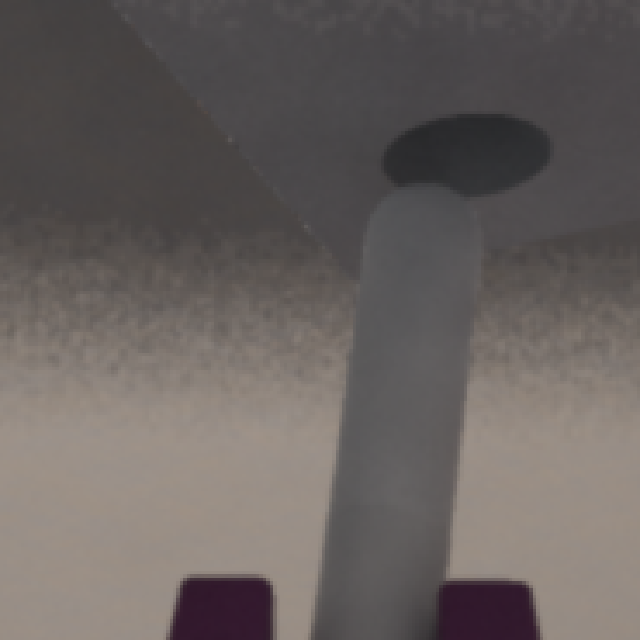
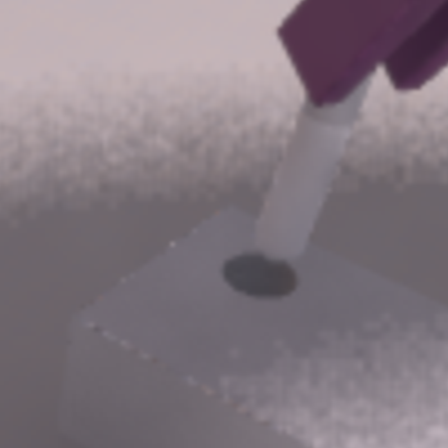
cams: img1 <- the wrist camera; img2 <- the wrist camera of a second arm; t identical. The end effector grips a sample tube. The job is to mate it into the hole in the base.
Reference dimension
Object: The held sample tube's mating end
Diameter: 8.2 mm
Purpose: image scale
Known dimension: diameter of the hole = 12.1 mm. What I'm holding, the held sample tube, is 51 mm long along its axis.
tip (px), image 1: (430, 190)
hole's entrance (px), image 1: (467, 157)
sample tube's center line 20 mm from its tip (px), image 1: (397, 457)
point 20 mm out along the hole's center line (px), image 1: (494, 422)
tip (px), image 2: (272, 258)
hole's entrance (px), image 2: (260, 275)
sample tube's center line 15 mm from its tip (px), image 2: (304, 174)
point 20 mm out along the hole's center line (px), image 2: (285, 167)
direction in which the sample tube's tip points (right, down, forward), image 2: [-0.20, 0.79, 0.57]
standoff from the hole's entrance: 1.9 mm
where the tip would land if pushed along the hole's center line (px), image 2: (269, 268)
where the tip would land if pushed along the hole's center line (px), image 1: (428, 166)
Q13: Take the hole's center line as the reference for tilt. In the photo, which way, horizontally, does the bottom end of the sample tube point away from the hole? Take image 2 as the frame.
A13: Left
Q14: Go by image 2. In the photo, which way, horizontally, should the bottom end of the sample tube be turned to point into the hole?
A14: Right
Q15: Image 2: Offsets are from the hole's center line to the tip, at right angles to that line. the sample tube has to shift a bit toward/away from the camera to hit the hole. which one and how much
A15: toward, 2.6 mm
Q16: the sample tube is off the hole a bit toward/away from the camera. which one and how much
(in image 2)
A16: away, 2.6 mm
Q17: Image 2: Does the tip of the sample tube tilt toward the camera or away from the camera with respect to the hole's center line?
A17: toward
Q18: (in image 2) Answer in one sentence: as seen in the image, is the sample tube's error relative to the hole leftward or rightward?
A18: Its error is rightward.
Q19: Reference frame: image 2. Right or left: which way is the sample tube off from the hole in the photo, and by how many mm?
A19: Right, 1.2 mm
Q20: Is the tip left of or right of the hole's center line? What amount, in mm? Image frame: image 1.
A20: 2.8 mm left
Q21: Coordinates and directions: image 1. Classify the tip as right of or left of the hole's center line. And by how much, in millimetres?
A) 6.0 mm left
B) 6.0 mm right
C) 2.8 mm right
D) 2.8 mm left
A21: D
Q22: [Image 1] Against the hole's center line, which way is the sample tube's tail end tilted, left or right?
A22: left
